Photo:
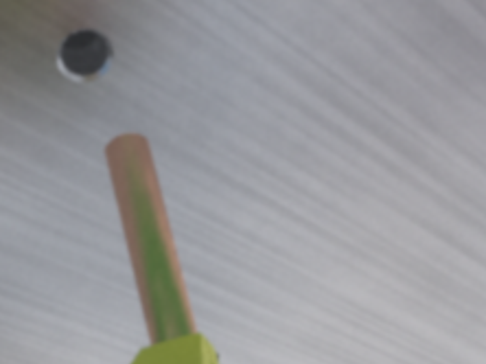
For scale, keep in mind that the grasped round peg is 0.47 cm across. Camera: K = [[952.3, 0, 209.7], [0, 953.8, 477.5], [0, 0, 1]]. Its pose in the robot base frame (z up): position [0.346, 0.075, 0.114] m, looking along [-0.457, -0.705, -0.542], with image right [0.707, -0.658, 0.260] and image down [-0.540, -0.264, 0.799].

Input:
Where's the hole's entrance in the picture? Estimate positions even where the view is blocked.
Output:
(85, 56)

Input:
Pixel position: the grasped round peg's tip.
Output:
(126, 145)

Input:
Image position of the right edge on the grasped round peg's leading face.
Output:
(148, 139)

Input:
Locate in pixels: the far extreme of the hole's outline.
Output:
(92, 77)

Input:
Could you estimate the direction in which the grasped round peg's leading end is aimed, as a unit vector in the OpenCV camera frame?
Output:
[-0.23, -0.93, 0.27]

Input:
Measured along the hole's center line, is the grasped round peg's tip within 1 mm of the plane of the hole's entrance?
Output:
no

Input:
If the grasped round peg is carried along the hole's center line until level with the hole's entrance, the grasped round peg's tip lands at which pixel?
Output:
(106, 89)

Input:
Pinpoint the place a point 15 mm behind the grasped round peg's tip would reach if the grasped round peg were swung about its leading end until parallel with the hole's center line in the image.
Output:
(160, 244)

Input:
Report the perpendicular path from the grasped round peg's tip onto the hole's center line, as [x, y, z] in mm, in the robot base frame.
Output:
[1.5, 4.3, 0.0]

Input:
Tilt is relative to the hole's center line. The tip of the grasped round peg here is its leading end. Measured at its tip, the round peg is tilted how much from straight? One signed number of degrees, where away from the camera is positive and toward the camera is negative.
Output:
-17°

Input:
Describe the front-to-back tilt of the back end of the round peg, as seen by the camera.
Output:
Leaning away from the camera

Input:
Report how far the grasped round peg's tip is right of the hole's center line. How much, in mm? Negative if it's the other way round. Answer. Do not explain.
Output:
1.0

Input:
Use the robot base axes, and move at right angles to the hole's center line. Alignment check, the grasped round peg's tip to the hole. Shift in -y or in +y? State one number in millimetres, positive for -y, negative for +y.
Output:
-4.3

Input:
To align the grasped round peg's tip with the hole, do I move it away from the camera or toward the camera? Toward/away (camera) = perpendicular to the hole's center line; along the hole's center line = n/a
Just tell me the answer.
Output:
toward

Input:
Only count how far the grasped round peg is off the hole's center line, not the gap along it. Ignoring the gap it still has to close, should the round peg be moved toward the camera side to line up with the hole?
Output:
Yes

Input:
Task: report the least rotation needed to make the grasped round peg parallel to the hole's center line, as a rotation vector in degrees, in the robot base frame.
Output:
[-12, 13, 0]
